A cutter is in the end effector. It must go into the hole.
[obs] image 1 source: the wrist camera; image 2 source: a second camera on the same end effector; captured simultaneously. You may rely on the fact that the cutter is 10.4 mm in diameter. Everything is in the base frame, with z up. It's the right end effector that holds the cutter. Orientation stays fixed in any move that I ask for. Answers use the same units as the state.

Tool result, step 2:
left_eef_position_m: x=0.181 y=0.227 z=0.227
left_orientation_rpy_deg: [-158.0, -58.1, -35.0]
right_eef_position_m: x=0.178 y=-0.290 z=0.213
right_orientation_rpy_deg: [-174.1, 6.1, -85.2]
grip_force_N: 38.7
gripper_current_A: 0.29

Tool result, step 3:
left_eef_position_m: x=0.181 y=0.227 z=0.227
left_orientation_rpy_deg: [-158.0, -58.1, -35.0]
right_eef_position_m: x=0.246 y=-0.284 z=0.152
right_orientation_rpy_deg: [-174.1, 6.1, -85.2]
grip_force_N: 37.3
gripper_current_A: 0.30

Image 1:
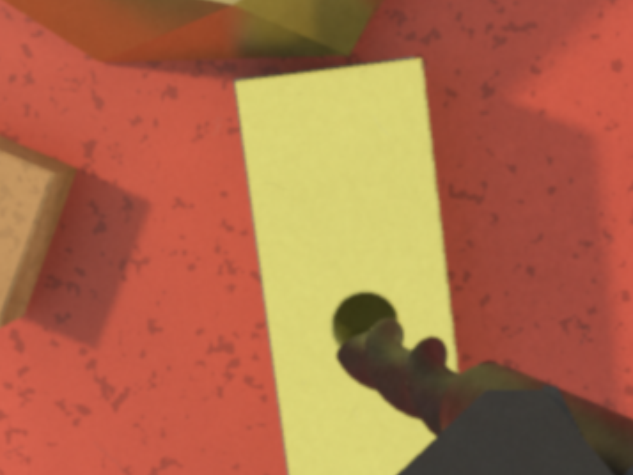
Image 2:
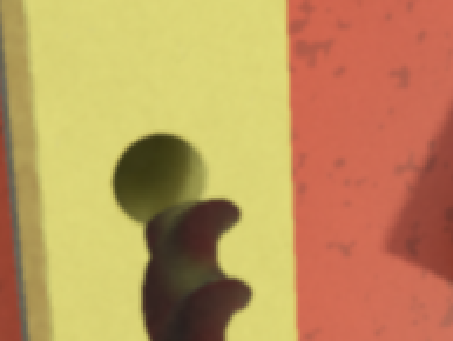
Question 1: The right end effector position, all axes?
x=0.246 y=-0.284 z=0.152

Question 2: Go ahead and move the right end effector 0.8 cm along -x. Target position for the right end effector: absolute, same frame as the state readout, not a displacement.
x=0.238 y=-0.284 z=0.152
